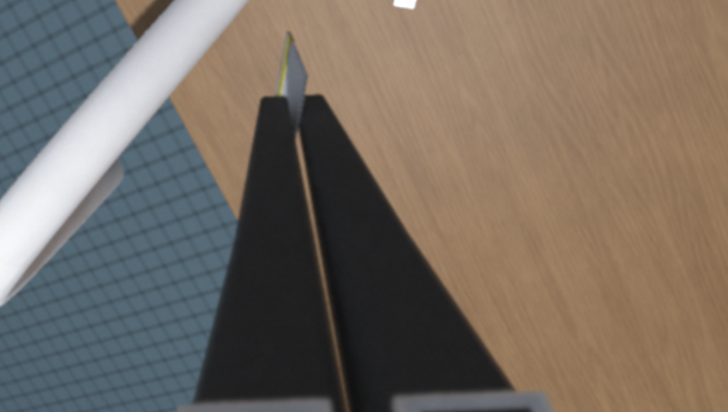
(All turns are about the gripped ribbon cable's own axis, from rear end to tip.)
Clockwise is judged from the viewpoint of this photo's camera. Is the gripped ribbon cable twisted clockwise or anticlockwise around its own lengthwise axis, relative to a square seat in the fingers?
Clockwise
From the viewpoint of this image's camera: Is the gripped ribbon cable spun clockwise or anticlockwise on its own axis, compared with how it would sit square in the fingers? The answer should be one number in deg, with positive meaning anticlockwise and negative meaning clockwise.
-11
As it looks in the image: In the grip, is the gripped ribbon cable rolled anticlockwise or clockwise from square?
Clockwise
